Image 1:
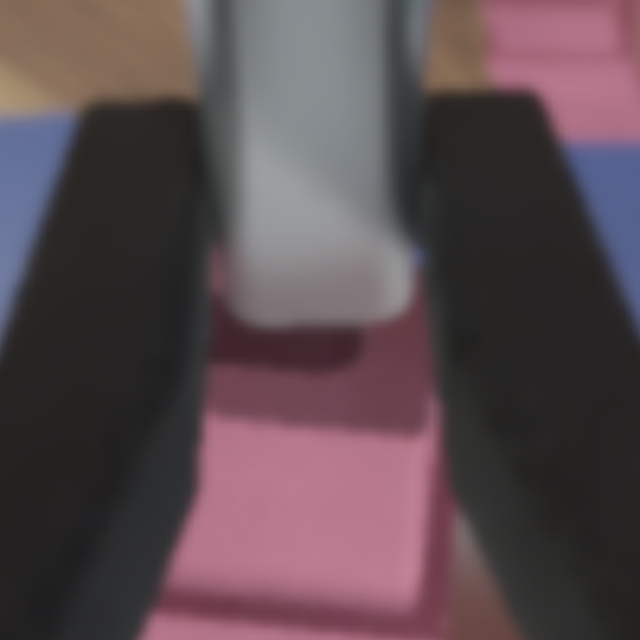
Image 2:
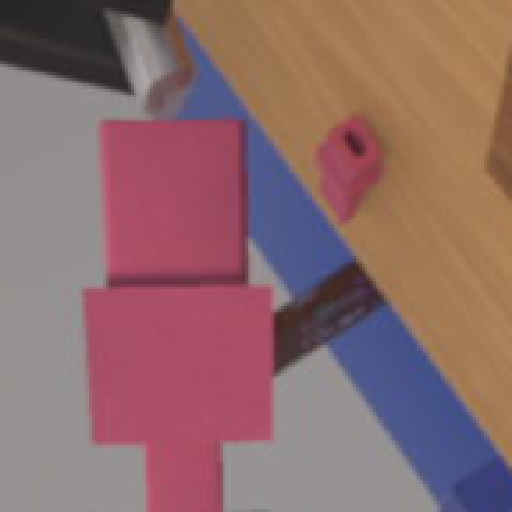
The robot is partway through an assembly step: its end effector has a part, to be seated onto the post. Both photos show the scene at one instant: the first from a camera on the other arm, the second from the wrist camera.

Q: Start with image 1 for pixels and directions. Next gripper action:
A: Swing the part's tail end 2° right and 20° farther from the camera, pivoting on its leading end. Twist it 9° clockwise, as seen from its tail end. Move the part 3.6 mm right and 0.9 mm farther from the camera. Then push it straight on.
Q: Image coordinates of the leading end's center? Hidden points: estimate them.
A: (268, 332)
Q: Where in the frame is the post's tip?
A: (317, 293)
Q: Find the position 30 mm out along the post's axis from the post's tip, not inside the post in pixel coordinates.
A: (322, 455)
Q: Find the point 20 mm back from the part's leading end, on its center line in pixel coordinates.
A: (269, 515)
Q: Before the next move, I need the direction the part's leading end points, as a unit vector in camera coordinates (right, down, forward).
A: [0.03, -0.76, -0.64]
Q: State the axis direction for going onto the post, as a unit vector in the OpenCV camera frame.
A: [0.02, -0.50, -0.87]
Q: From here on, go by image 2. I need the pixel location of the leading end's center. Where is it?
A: (173, 148)
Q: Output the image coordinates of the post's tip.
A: (172, 104)
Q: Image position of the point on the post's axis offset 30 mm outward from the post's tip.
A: (256, 332)
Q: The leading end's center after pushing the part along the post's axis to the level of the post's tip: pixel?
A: (162, 117)
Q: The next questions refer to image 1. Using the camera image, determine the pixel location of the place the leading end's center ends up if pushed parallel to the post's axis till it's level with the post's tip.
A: (266, 307)
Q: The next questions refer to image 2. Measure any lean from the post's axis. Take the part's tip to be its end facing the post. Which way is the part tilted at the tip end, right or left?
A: Right
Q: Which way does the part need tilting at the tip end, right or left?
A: Left
